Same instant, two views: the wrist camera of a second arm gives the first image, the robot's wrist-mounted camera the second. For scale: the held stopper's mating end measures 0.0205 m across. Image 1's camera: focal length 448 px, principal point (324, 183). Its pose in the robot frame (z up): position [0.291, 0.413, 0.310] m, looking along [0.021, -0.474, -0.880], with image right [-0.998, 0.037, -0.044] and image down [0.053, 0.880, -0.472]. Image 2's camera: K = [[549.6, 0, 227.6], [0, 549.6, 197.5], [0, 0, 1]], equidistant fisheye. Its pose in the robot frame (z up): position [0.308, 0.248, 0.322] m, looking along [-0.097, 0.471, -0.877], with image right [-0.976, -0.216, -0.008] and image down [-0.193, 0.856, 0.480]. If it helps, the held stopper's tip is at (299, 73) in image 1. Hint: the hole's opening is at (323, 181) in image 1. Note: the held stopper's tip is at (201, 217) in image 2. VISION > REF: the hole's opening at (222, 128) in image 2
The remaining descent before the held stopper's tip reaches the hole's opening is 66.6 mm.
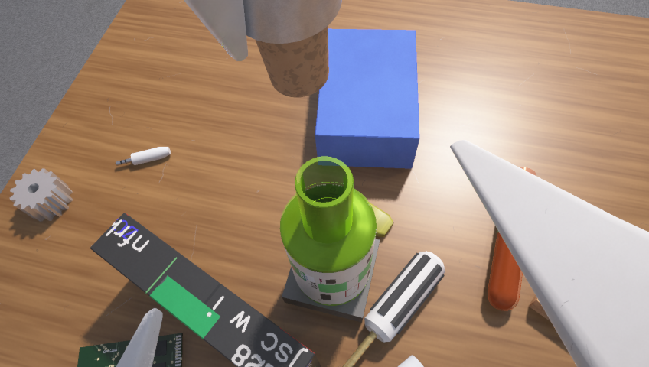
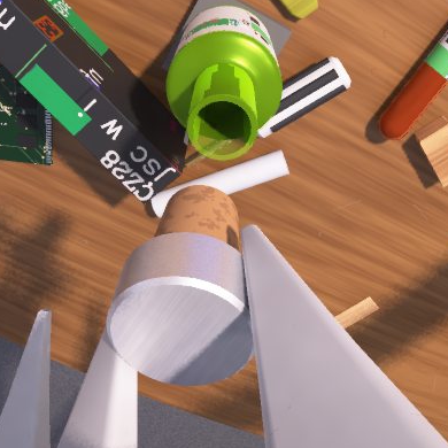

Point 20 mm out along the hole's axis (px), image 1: (321, 157)
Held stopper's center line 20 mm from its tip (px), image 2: (193, 266)
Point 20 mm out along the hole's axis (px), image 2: (221, 151)
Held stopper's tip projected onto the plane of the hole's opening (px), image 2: (210, 121)
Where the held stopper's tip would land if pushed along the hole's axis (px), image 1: (313, 177)
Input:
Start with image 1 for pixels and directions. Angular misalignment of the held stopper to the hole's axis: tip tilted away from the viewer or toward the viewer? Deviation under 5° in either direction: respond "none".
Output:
none
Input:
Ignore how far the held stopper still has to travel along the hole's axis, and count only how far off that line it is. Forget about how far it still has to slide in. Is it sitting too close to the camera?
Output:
No
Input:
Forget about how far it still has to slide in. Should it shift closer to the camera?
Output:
Yes
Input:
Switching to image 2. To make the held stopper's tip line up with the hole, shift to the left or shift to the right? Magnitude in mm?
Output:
4 mm right
